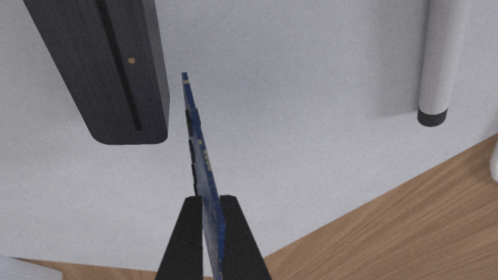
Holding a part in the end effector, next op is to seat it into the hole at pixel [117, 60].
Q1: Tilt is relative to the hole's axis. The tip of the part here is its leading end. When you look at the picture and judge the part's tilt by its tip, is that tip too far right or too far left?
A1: The tip is too far left.
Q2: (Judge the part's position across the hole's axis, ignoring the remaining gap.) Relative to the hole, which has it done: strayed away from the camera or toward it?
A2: away
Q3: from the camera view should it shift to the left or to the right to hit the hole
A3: to the left
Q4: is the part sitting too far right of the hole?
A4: yes
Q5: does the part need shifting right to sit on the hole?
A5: no
